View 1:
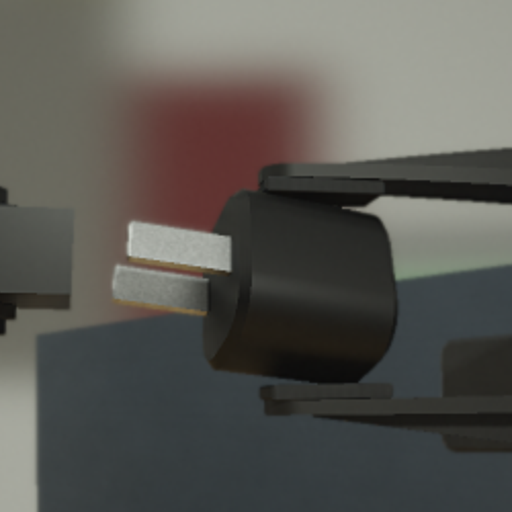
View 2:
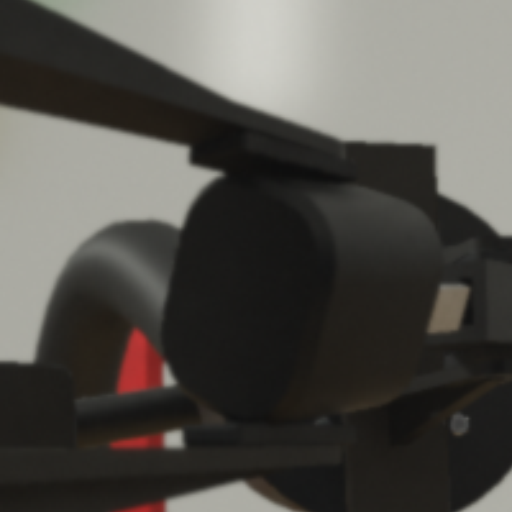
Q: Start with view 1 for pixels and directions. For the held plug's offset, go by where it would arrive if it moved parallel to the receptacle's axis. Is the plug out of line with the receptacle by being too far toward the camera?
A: No
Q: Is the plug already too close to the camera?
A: No
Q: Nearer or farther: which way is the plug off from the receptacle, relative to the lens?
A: Farther
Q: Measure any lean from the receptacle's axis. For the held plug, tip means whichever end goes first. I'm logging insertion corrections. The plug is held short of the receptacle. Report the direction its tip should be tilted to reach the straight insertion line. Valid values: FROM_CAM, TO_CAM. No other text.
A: FROM_CAM
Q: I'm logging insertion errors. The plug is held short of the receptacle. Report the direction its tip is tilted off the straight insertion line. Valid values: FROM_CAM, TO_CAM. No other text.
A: TO_CAM
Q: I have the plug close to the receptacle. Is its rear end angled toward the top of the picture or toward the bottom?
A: Bottom
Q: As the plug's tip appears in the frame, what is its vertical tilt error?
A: Tip tilted up
